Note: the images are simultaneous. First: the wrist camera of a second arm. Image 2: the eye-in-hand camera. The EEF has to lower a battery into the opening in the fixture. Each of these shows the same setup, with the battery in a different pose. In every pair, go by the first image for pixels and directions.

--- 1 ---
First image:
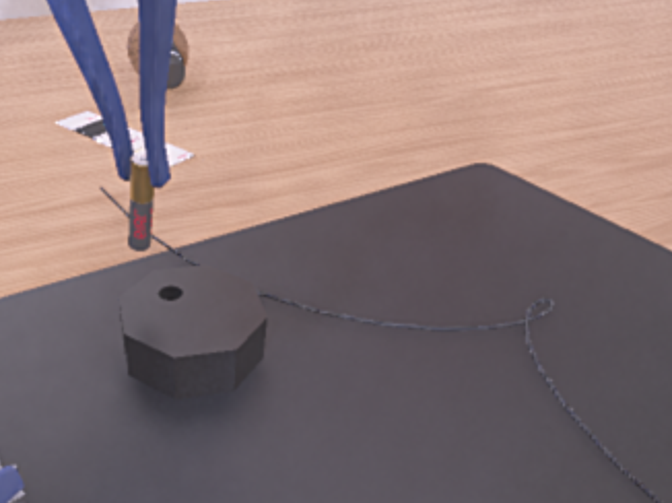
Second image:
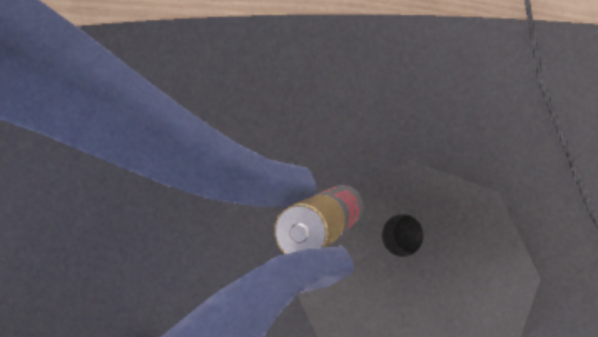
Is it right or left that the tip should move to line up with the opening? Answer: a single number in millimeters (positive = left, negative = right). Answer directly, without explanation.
-13.6
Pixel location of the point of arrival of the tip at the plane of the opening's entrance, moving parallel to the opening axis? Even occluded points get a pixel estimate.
(142, 291)
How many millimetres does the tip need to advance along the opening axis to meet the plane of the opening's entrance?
26.6 mm

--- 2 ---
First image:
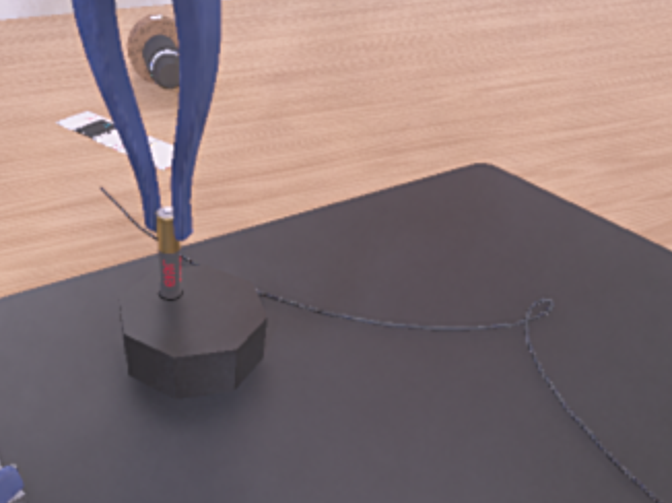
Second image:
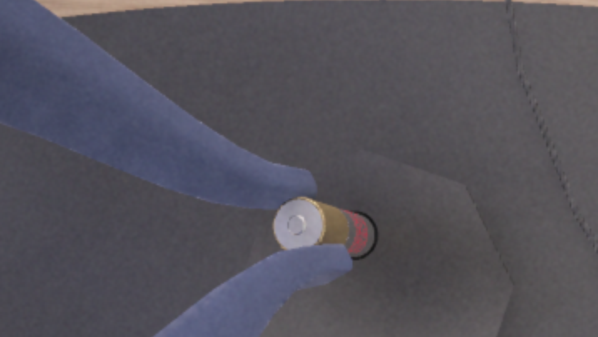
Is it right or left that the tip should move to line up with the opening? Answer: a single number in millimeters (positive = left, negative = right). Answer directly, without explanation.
0.0
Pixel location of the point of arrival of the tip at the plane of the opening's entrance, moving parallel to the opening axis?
(170, 293)
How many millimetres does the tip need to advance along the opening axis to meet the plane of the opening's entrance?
0.1 mm

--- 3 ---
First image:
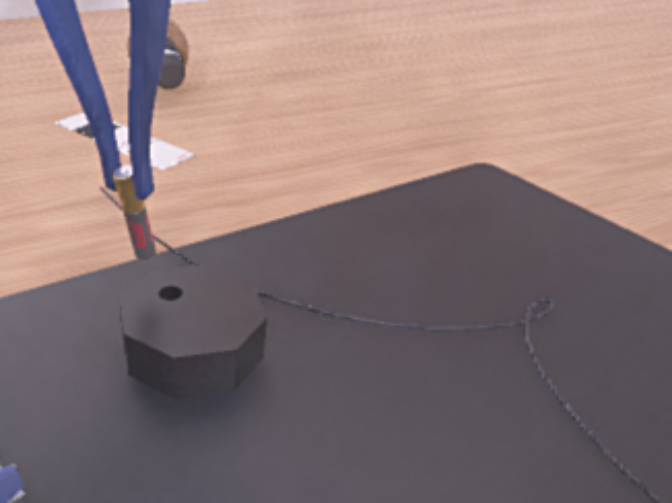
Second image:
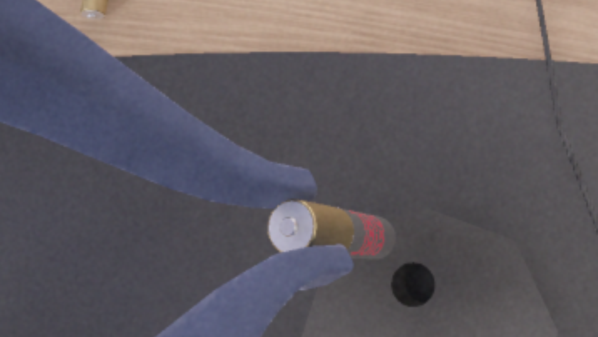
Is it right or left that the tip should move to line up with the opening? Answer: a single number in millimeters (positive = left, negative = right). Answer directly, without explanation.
-11.1
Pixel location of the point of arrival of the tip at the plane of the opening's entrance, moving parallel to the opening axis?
(147, 284)
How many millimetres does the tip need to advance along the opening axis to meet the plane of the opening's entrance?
18.2 mm

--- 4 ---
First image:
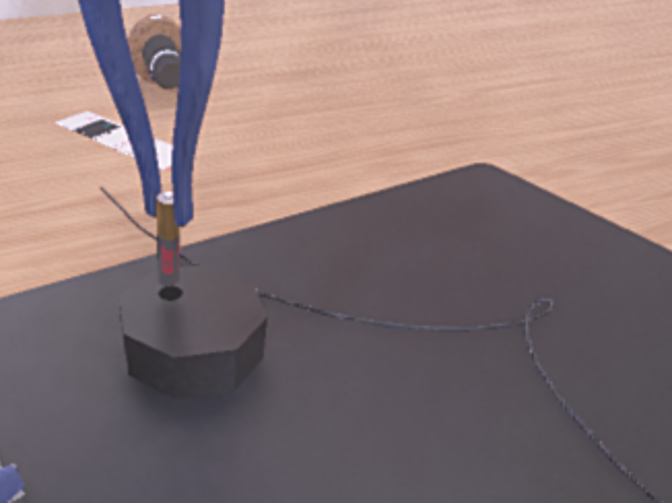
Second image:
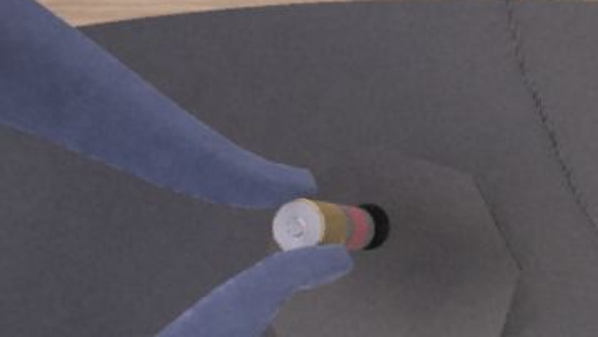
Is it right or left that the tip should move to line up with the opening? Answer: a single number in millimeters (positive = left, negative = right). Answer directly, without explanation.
-0.8
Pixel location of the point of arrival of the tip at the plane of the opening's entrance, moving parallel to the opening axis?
(168, 294)
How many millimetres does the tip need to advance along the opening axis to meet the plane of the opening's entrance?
8.6 mm
